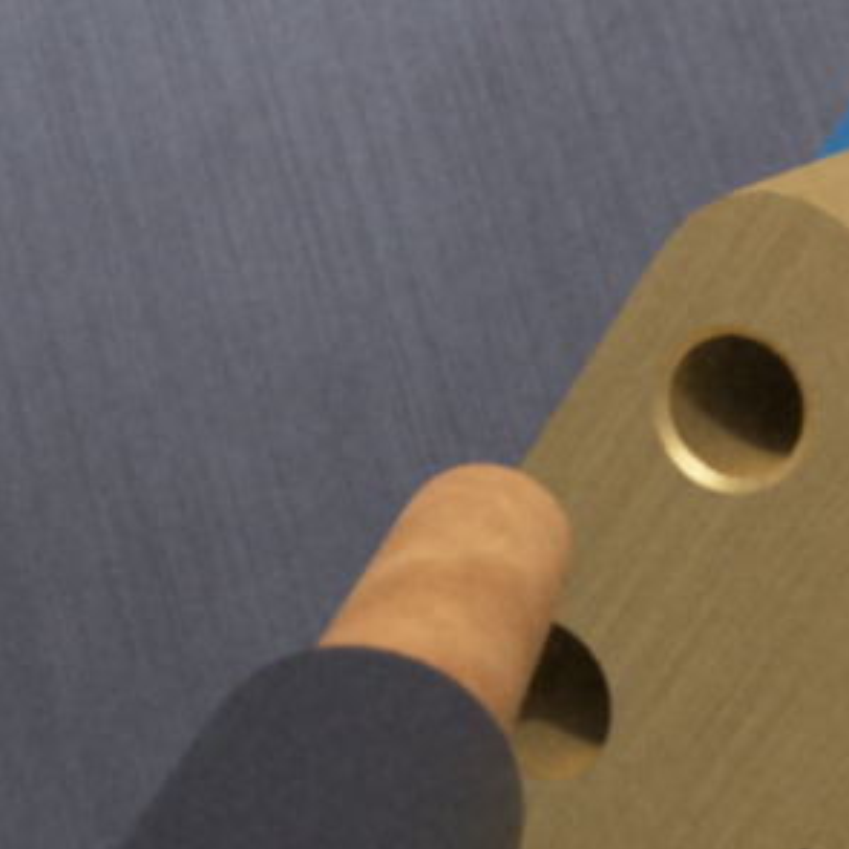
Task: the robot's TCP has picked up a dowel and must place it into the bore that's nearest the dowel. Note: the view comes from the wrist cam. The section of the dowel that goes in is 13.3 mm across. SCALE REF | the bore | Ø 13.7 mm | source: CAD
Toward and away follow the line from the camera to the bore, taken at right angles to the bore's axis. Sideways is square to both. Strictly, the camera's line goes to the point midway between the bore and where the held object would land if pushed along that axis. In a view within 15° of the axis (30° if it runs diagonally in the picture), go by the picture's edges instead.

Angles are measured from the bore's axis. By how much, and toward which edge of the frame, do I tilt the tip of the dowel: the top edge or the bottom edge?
10° toward the bottom edge
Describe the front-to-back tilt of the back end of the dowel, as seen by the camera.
Leaning toward the camera
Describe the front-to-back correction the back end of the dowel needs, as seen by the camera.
Leaning away from the camera
